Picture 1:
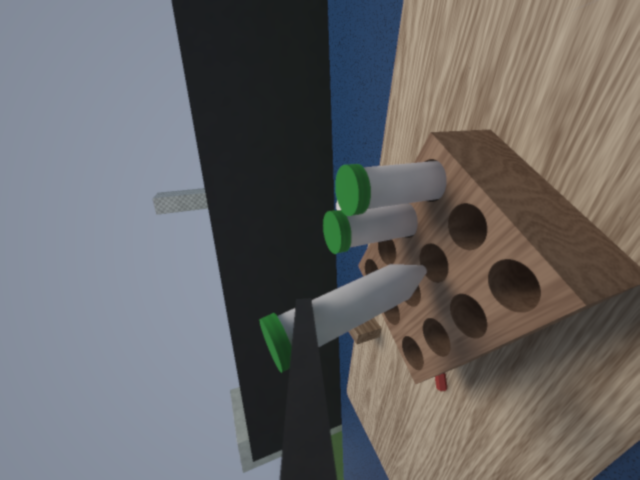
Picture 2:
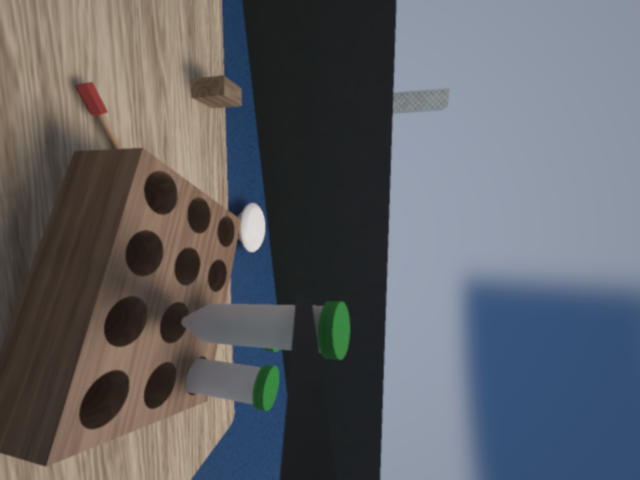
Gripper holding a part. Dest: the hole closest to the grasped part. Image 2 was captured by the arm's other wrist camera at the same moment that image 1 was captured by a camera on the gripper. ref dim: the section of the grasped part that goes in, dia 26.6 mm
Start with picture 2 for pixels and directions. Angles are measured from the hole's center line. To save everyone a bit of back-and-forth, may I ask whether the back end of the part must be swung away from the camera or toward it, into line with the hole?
Away

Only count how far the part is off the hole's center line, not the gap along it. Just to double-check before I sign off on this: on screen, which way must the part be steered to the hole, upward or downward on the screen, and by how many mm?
Downward, 1.5 mm

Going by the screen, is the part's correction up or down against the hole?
The correction is down on the screen.

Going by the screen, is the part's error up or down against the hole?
The error is up on the screen.

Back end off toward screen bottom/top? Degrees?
Toward screen top, 2.6°

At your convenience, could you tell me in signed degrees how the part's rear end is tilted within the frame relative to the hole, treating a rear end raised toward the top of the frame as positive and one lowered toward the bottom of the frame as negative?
+2.6°

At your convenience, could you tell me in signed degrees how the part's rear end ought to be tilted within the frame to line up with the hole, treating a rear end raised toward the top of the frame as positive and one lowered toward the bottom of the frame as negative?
-2.6°

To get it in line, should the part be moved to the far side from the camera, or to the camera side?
To the far side from the camera, 2.6 mm.

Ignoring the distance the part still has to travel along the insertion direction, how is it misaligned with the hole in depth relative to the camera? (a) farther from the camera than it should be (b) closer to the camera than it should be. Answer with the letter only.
b
